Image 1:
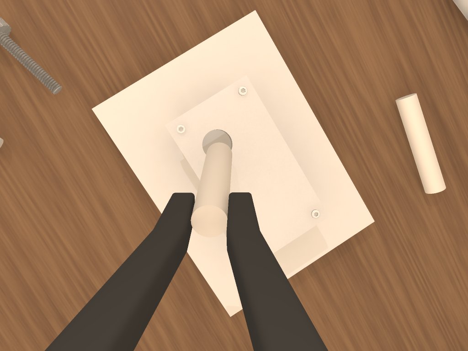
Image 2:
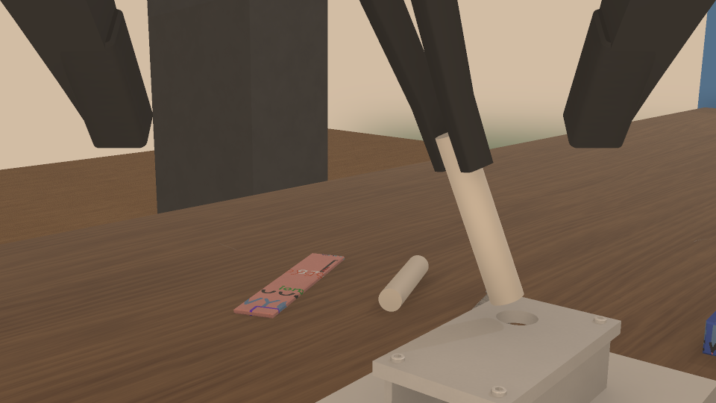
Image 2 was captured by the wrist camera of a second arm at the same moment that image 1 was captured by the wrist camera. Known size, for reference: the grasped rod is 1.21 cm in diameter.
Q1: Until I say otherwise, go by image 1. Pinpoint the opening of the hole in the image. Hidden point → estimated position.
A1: (217,144)
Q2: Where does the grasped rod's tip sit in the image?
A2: (219,154)
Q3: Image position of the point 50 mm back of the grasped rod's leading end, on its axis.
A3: (211,205)
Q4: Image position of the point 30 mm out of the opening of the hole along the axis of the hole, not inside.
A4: (224,146)
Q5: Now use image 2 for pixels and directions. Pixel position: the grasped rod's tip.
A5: (507,298)
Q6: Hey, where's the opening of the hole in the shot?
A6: (517,317)
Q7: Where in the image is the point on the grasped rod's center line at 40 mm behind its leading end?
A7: (471,191)
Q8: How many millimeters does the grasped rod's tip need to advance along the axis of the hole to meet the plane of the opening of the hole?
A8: 8 mm
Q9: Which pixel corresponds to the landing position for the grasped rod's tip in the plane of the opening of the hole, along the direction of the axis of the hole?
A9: (506,319)
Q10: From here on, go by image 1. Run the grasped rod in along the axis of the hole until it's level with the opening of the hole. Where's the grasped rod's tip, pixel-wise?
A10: (217,153)
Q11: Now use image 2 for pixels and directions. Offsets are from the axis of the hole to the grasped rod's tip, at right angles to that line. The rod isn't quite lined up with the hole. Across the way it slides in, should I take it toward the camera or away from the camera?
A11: away
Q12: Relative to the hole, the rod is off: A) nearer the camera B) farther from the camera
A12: A
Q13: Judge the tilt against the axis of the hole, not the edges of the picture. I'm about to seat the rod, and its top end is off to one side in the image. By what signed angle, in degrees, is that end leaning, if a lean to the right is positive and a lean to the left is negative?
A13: -20°
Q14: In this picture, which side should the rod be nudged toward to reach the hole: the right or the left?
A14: It should be nudged toward the right.
